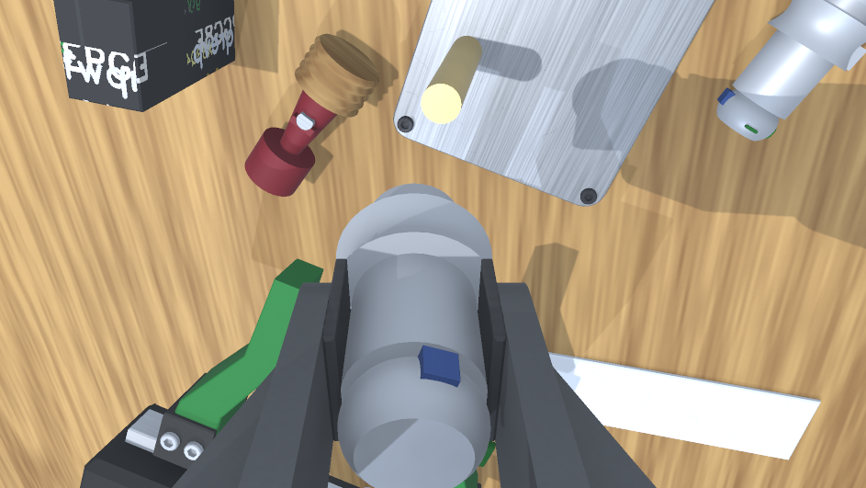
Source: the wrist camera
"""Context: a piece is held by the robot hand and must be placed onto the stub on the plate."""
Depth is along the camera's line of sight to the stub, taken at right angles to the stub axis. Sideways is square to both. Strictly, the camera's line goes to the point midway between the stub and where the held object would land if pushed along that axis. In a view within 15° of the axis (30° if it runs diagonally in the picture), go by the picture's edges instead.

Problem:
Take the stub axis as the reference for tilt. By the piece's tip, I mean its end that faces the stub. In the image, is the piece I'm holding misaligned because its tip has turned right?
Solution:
No
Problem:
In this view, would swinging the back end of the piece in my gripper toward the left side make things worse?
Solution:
No
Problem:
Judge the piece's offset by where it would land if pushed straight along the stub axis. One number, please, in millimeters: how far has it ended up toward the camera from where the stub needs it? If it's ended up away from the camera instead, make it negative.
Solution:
-3 mm
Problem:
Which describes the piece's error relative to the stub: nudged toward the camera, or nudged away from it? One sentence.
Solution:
It's nudged away from the camera.
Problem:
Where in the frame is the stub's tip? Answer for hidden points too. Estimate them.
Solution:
(441, 104)
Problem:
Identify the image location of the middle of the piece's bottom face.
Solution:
(414, 225)
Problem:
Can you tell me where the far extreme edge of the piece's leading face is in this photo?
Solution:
(397, 262)
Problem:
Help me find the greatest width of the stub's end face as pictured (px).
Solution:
41 px
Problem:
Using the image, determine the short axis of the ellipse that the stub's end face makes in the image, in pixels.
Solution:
39 px
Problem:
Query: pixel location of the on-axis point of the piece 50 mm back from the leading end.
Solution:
(414, 438)
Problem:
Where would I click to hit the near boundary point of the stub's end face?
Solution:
(448, 85)
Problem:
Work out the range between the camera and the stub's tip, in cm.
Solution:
17.3 cm
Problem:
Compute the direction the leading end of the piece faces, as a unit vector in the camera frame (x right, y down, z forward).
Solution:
[0.00, -0.56, 0.83]
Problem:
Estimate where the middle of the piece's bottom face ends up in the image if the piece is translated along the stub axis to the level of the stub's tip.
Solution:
(454, 123)
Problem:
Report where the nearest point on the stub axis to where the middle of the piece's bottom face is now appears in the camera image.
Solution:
(394, 198)
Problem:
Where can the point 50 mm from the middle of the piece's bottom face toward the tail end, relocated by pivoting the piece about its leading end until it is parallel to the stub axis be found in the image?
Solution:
(340, 413)
